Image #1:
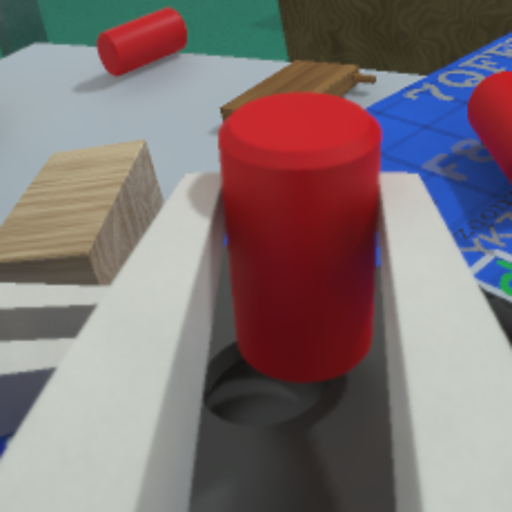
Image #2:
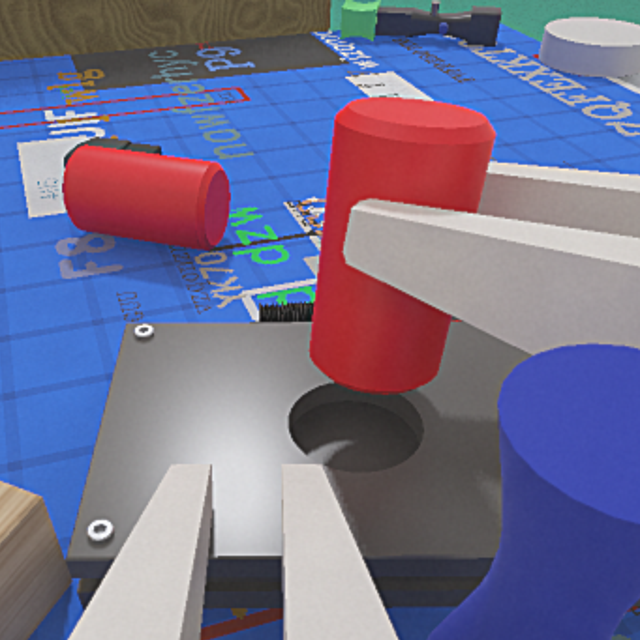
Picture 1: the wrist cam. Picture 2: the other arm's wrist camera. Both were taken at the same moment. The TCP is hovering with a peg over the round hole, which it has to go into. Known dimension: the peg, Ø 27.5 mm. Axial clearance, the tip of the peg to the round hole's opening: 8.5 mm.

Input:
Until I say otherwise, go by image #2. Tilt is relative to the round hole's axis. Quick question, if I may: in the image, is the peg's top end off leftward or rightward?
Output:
It is off 2.5° rightward.
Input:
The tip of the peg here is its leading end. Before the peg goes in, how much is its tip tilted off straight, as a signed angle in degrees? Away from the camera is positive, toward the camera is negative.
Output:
-8.3°
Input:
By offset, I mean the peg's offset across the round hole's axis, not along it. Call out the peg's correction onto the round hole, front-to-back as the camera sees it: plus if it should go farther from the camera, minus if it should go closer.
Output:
-10 mm
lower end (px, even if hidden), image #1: (304, 341)
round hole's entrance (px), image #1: (265, 375)
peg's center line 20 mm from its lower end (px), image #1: (302, 263)
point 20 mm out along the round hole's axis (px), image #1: (244, 304)
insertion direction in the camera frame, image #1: [0.15, 0.88, 0.46]
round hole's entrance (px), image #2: (355, 423)
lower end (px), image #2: (372, 364)
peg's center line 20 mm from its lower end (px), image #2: (388, 276)
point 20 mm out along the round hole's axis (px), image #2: (364, 346)
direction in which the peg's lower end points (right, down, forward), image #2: [-0.07, 0.80, 0.60]
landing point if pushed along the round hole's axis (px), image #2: (368, 395)
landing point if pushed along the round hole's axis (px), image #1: (311, 370)
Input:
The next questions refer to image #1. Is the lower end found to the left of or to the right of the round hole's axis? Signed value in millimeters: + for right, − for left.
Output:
10
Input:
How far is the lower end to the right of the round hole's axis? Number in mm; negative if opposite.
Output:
10
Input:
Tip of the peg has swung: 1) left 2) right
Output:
1
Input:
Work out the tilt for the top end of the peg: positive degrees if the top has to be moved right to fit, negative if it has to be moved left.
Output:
-8.3°
